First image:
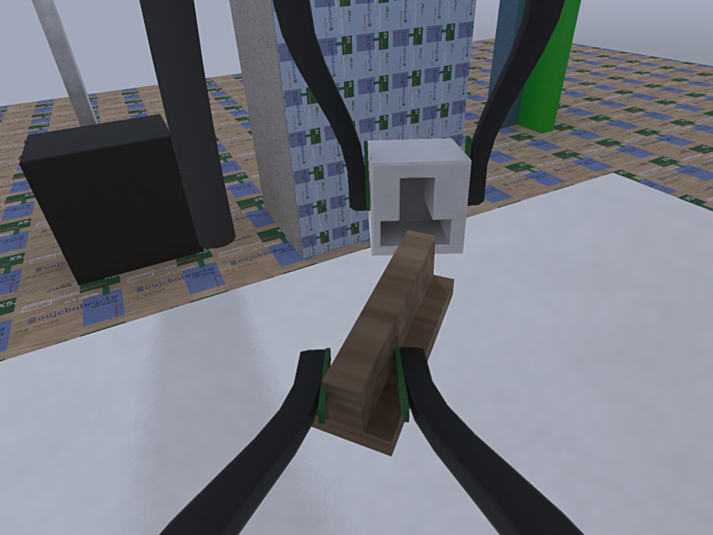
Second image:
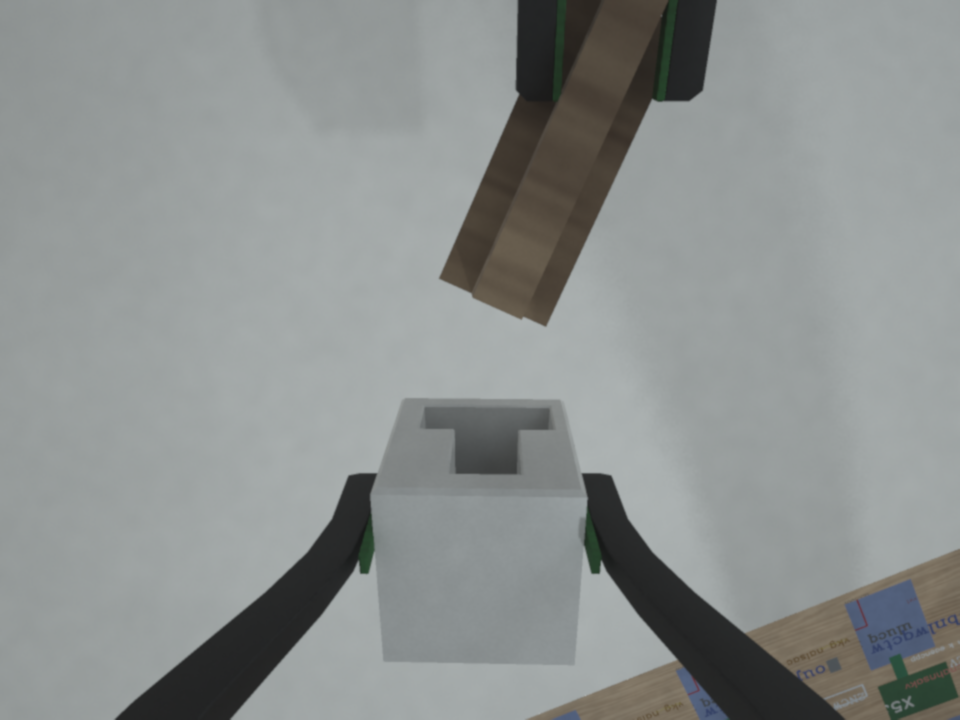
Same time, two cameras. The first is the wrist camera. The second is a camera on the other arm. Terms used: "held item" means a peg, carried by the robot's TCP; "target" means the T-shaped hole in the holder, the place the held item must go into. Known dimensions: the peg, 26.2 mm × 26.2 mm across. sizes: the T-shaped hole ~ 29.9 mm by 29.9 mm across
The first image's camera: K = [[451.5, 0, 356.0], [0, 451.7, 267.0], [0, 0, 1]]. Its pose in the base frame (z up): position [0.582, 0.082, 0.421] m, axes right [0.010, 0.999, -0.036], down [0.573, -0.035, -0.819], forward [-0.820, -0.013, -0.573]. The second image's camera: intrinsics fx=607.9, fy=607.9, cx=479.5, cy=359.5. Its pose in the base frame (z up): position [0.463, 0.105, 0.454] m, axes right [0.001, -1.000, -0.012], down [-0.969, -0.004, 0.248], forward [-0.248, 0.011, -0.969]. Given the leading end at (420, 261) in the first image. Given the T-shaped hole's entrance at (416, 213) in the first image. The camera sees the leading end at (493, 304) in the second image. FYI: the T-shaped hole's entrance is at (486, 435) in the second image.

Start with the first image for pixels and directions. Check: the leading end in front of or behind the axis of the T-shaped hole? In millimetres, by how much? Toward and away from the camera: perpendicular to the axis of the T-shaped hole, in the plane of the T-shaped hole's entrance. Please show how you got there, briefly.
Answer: The first image: leading end at (420, 261), T-shaped hole at (416, 213)
The second image: leading end at (493, 304), T-shaped hole at (486, 435)
Let g be the gap along the axis, d the offset away from the first image's camera, and s the offset to the right in the first image
s ≈ -4.1 mm
In the first image it looks 17.4 mm out along the axis: 0.38 g + 0.92 d + 0.03 s = 17.4
In the second image it looks 27.8 mm out along the axis: 0.88 g + 0.46 d - 0.14 s = 27.8
Solving: g = 26.8 mm, d = 8.0 mm
Final answer: behind, 8.0 mm
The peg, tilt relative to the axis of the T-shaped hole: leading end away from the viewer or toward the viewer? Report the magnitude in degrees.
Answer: toward, 5°
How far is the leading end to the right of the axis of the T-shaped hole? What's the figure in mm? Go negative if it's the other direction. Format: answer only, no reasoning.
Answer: -4.1
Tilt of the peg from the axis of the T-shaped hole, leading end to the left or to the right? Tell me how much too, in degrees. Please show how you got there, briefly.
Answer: Leading end at (420, 261)
50 mm back along its center line: (370, 363)
If it were straight, that would be at (444, 343)
The difference has a component of 78.6 px to the left
At about 3.47 px/mm, that's 78.6 / 3.47 = 22.7 mm
Its back end leans asin(22.7 / 50) = 27° that way, so its leading end points to the right
Final answer: right, 27°
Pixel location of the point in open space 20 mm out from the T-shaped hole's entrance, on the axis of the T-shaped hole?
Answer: (422, 232)
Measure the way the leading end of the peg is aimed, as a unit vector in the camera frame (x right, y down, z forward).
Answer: [0.39, -0.62, 0.68]
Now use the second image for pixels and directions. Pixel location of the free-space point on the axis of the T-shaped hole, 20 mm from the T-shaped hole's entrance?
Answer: (486, 349)
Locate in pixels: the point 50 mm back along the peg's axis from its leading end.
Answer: (595, 79)
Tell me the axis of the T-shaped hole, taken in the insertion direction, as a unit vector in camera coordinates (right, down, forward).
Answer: [0.00, 0.93, 0.37]
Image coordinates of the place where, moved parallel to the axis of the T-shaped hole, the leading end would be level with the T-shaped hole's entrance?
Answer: (492, 417)
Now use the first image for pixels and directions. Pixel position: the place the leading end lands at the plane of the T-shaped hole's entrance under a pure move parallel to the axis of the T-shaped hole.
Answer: (412, 232)
